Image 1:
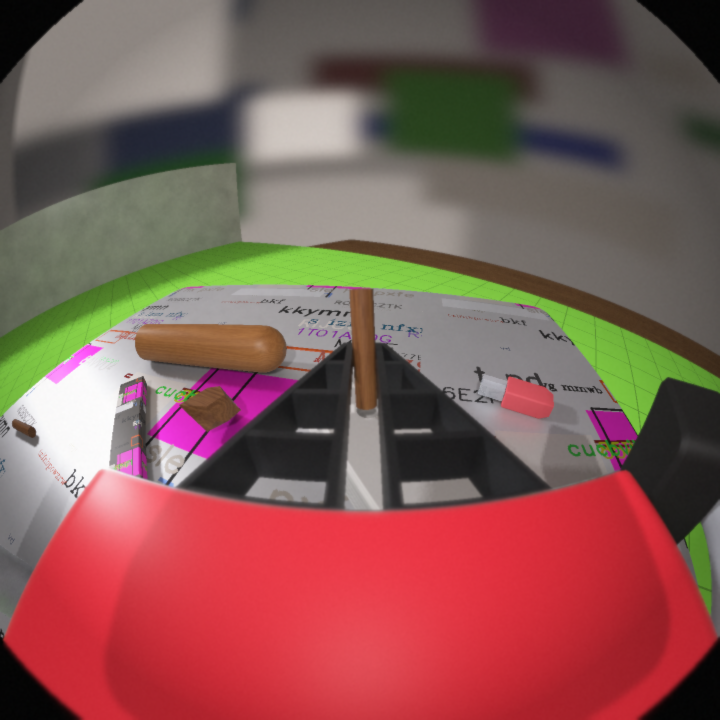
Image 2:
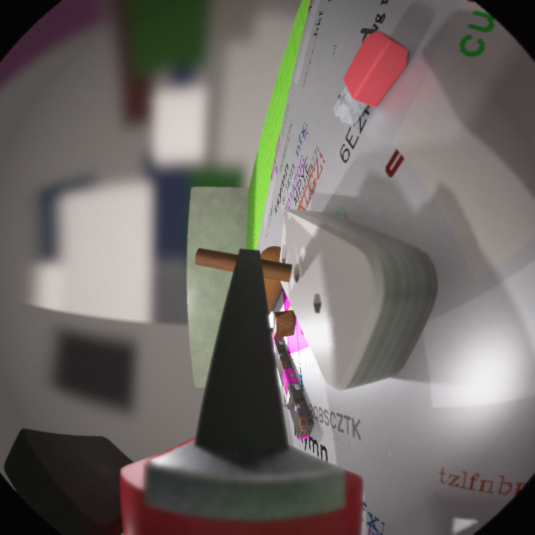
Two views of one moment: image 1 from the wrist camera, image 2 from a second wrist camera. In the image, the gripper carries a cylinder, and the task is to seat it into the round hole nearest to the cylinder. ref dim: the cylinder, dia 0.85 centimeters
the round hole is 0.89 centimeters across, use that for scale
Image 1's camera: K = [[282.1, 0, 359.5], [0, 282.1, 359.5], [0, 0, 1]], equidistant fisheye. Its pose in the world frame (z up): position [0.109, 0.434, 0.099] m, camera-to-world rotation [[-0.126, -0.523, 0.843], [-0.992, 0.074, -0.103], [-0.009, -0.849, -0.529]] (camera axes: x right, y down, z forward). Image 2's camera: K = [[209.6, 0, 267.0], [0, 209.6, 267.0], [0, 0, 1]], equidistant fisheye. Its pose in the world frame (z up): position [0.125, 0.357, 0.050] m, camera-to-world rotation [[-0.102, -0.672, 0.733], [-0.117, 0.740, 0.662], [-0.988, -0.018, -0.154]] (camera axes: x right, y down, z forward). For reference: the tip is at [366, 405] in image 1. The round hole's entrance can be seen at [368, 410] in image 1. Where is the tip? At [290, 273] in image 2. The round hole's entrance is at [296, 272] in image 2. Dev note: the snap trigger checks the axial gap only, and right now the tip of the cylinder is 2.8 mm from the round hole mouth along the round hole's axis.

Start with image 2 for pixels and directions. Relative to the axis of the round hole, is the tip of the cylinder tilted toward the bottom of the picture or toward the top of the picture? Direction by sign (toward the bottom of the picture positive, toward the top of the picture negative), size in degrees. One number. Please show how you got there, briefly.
Tip at [290, 273]
30 mm back along its center line: [227, 261]
If it were straight, that would be at [224, 272]
The difference has a component of 10.9 px toward the top of the picture
At about 2.18 px/mm, that's 10.9 / 2.18 = 5.0 mm
Its rear end leans asin(5.0 / 30) = 10° that way, so its tip points toward the bottom of the picture
So: 10
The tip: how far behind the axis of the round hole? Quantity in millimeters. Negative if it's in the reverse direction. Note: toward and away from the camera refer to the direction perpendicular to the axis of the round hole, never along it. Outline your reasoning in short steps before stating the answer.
Image 2: tip at [290, 273], round hole at [296, 272]
Image 1: tip at [366, 405], round hole at [368, 410]
Let g be the gap along the axis, d the offset away from image 2's camera, and s the offset downward in image 2
s ≈ 0.4 mm
In image 2 it looks 2.8 mm out along the axis: 0.96 g + 0.29 d = 2.8
In image 1 it looks -0.6 mm across the axis (right is positive): -0.79 d - 0.61 s = -0.6
Solving: g = 2.8 mm, d = 0.5 mm
So: 0.5
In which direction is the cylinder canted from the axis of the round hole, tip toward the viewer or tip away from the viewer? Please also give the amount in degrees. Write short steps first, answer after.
If it were straight, the cylinder would be seen about 75° from end-on
It's seen about 86° from end-on
Its rear end leans 86 - 75 = 11° away from the viewer, so its tip points toward the viewer
So: toward, 11°
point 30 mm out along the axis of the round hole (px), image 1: [368, 344]
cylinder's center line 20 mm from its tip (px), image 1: [364, 356]
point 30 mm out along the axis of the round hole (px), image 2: [231, 271]
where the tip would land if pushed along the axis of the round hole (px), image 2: [296, 273]
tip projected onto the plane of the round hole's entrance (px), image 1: [366, 410]
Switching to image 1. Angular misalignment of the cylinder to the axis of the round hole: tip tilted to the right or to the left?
right
